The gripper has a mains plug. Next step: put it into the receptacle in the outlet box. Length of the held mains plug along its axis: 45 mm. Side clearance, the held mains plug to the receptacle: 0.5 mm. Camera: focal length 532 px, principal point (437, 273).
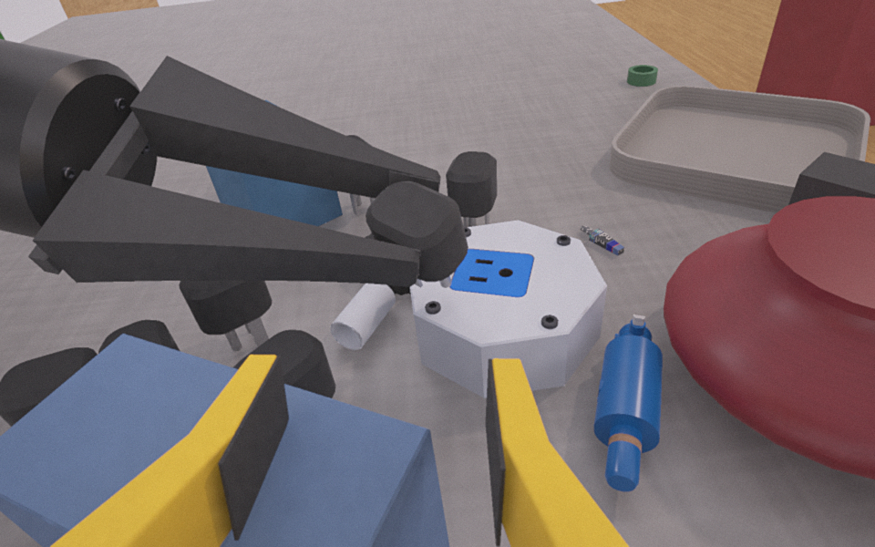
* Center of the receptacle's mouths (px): (492, 271)
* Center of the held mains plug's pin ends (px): (434, 277)
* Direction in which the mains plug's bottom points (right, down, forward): [0.19, 0.54, 0.82]
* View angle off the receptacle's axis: 52°
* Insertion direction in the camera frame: [0.09, 0.78, 0.62]
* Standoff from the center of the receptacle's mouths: 9.2 mm
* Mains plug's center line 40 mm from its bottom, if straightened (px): (424, 192)
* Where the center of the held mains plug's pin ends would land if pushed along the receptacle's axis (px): (437, 294)
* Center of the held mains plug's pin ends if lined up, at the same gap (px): (492, 254)
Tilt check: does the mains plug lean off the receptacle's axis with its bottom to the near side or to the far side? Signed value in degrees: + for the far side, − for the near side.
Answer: 18
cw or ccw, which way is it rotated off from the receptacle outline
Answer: cw
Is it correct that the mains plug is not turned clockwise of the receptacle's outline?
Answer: No
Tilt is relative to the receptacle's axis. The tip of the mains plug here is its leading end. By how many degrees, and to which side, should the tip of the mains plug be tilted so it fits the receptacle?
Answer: 6° to the left
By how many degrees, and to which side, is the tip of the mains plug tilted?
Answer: 6° to the right
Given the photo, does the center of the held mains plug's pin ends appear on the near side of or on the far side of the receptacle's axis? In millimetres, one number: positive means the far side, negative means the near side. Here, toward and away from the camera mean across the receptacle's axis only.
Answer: -12.8
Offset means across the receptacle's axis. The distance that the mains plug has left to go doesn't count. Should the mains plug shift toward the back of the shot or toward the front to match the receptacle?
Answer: Toward the back
